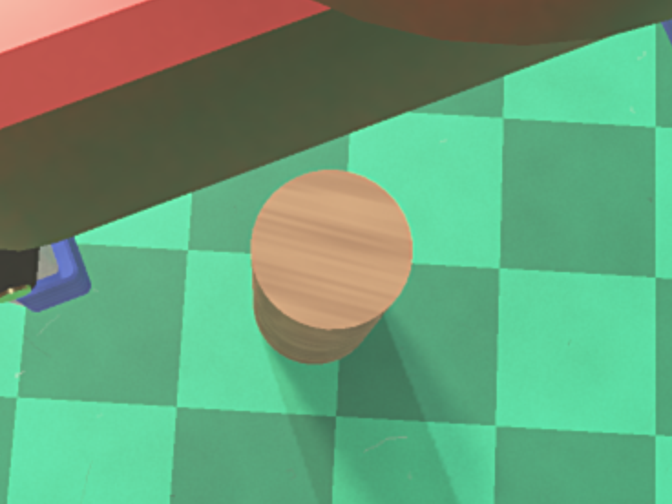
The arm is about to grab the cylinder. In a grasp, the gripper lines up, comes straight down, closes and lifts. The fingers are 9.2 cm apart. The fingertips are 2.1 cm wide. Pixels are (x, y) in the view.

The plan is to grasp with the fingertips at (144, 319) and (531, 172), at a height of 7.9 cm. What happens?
It's held firmly, and lifts cleanly.
